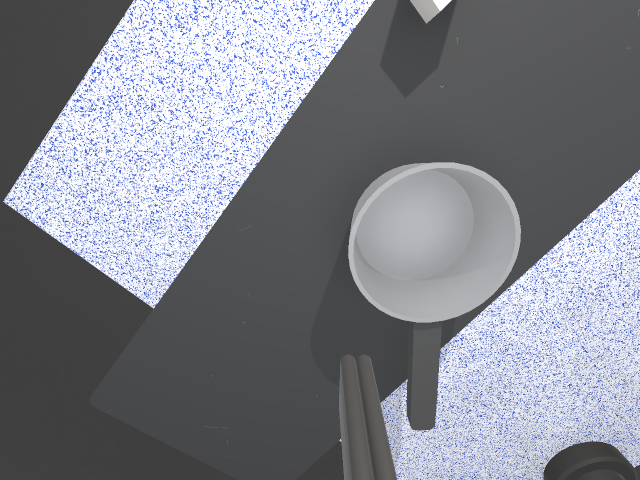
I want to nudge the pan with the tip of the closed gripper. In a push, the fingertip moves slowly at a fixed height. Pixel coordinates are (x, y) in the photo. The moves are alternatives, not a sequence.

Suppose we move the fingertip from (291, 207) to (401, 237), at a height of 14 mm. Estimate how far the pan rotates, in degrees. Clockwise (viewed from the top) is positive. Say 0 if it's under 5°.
0

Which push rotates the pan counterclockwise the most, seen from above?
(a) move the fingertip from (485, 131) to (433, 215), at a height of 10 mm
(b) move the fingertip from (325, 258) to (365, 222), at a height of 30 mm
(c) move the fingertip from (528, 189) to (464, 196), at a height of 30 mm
(c)

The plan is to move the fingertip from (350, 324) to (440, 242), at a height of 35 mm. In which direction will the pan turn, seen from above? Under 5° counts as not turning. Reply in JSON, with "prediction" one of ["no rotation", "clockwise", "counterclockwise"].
{"prediction": "no rotation"}

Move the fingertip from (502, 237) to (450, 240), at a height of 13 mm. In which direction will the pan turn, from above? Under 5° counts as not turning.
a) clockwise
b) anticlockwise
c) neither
c

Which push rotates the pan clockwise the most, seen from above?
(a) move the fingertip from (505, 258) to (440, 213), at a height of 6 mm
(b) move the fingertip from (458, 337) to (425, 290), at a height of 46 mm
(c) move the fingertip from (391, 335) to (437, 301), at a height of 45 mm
(b)

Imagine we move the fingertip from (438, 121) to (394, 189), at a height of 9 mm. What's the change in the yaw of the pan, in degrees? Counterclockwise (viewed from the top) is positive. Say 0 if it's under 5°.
17

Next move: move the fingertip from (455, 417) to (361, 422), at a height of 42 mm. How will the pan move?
It slides, and turns clockwise by about 25° (seen from above).

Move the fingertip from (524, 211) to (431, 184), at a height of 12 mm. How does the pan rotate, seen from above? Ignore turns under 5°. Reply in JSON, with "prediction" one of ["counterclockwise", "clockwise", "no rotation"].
{"prediction": "counterclockwise"}

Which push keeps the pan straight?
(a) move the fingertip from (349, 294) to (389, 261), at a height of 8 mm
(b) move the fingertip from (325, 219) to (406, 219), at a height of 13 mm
(a)
